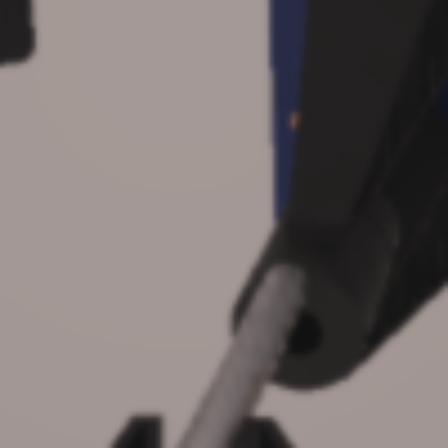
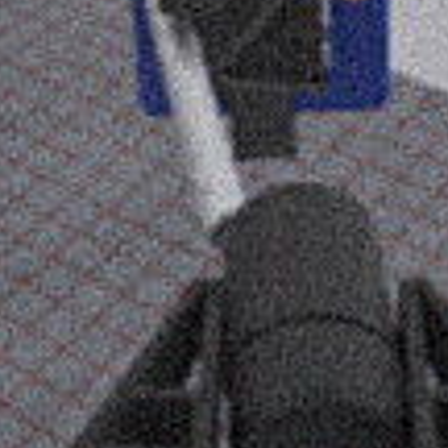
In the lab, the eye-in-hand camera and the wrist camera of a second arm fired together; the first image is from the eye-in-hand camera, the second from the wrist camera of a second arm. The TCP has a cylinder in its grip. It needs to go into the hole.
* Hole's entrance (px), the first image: [297, 332]
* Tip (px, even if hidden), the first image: [286, 283]
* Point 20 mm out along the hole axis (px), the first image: [268, 401]
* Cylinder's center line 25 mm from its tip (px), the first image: [257, 346]
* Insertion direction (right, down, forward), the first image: [0.26, -0.31, 0.91]
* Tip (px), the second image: [229, 233]
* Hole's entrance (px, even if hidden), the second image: [299, 246]
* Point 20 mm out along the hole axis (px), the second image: [291, 158]
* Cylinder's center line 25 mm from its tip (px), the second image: [202, 136]
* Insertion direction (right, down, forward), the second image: [0.06, 0.44, -0.90]
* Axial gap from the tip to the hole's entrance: 1.8 mm
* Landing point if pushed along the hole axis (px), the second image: [229, 241]
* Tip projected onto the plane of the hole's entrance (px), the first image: [289, 278]

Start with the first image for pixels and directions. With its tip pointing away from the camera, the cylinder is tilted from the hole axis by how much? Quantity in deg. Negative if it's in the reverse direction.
8

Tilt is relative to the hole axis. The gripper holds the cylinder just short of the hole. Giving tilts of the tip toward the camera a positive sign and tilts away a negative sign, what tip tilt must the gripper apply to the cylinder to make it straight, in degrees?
+8°

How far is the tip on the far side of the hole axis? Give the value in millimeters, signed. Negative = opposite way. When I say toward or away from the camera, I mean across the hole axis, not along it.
-8.0

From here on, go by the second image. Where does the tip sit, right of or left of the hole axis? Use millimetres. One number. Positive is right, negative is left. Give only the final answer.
-8.9

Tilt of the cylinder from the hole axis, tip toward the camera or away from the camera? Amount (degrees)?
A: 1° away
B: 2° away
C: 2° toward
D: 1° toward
C

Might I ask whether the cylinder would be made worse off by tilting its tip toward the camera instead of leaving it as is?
Yes
